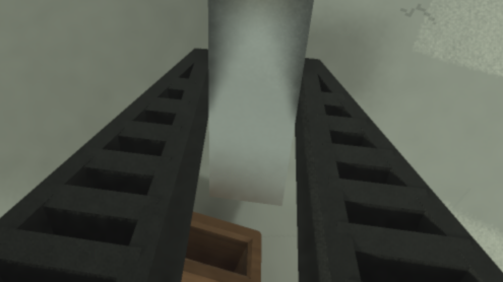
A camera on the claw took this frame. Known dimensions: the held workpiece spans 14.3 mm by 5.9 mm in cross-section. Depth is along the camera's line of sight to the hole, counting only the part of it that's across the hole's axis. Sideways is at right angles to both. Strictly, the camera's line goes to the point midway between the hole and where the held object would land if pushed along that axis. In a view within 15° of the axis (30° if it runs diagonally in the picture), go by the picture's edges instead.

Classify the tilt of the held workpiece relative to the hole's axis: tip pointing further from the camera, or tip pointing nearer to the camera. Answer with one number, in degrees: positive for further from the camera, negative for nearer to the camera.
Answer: +11
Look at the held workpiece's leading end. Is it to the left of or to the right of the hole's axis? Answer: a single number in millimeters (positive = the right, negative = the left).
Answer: +1.2
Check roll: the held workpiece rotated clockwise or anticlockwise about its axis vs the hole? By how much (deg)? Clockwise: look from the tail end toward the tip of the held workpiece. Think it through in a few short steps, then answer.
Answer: Across its tip, its midline runs from (211, 182) to (281, 191)
Matched to the hole, that would run from (211, 182) to (281, 191)
So it's rolled about 0°
=> 0°
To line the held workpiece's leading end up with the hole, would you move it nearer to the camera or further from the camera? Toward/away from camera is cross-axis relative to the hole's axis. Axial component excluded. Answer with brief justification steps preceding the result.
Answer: Tip at (246, 187), hole at (214, 246)
Gap along the axis ≈ 17.8 mm
Pushed straight in, it lands at (223, 239)
Its miss has a component of 10.6 px further from the camera
Scale that way ≈ 4.32 px/mm
Offset = 10.6 / 4.32 = 2.5 mm
=> nearer
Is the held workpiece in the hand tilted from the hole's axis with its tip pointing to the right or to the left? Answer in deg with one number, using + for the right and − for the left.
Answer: +11
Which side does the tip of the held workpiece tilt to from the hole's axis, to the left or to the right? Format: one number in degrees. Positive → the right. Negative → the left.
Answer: +11
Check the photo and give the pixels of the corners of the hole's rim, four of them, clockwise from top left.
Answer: (183, 221), (249, 240), (247, 274), (176, 253)
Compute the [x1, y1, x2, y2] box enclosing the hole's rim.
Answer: [176, 221, 249, 274]
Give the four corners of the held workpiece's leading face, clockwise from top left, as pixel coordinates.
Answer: (213, 169), (281, 178), (282, 206), (209, 196)
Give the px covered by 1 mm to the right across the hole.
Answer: 4.8
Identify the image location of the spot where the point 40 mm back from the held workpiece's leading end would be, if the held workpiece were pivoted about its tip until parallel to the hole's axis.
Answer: (318, 22)
